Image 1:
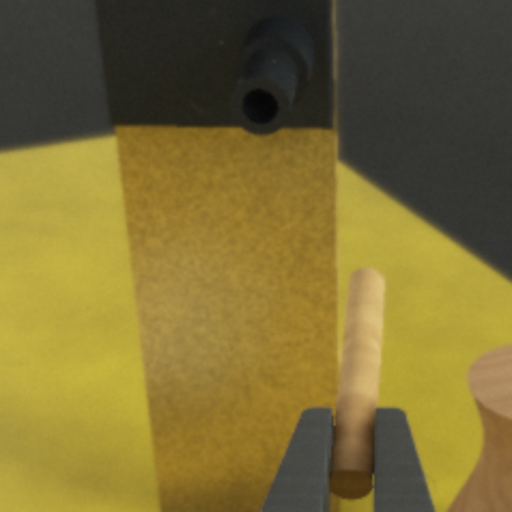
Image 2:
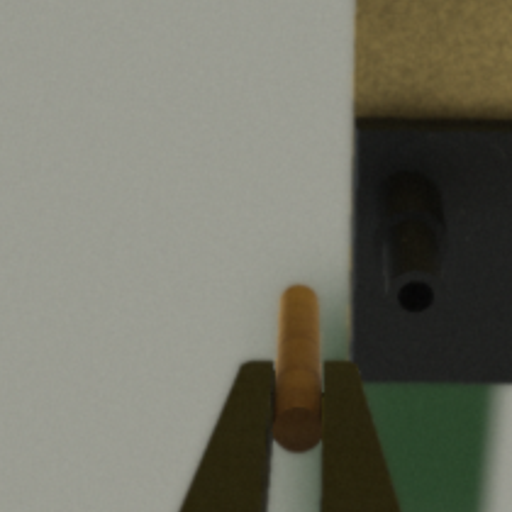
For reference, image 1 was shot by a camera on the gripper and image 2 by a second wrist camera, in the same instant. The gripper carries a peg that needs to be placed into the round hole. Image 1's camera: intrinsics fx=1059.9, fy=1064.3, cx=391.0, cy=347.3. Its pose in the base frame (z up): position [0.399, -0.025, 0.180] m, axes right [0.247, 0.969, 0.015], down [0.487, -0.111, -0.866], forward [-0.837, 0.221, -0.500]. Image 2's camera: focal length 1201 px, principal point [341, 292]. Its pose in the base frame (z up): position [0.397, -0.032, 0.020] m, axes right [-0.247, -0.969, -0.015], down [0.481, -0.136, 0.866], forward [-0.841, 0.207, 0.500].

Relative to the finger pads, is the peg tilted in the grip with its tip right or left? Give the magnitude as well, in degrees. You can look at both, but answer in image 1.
2° right
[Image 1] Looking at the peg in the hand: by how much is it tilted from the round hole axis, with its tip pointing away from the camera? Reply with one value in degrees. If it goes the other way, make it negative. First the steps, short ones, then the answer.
If it were straight, the peg would be seen about 26° from end-on
It's seen about 37° from end-on
Its rear end leans 37 - 26 = 11° away from the camera, so its tip points towards the camera
Final answer: -11
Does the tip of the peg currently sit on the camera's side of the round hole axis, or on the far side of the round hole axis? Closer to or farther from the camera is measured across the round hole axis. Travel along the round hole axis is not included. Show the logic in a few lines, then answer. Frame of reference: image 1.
Image 1: tip at [366, 282], round hole at [260, 106]
Image 2: tip at [298, 302], round hole at [415, 296]
Let g be the gap along the axis, d the offset away from image 1's camera, and s the offset to the right in image 1
s ≈ 22.0 mm
In image 1 it looks 18.9 mm out along the axis: 0.32 g + 0.93 d - 0.17 s = 18.9
In image 2 it looks -0.9 mm out along the axis: 0.51 g - 0.82 d - 0.28 s = -0.9
Solving: g = 31.8 mm, d = 13.4 mm
Final answer: far side
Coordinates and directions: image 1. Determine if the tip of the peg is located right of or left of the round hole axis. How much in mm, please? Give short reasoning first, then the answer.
Tip at [366, 282], round hole at [260, 106]
Gap along the axis ≈ 32.0 mm
Pushed straight in, it lands at [370, 202]
Its miss has a component of 125.4 px right
Scale that way ≈ 5.7 px/mm
Offset = 125.4 / 5.7 = 22.0 mm
Final answer: 22.0 mm right
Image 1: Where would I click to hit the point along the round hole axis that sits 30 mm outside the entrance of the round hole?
[238, 168]
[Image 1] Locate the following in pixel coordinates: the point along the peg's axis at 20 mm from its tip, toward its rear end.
[359, 369]
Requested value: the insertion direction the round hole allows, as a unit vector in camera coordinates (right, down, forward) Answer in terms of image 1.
[0.00, -0.50, 0.87]
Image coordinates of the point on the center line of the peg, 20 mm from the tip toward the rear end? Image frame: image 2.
[298, 356]
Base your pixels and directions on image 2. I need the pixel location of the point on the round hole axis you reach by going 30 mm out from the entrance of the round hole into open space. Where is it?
[426, 397]
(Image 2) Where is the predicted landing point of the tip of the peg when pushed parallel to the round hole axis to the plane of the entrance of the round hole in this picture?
[304, 204]
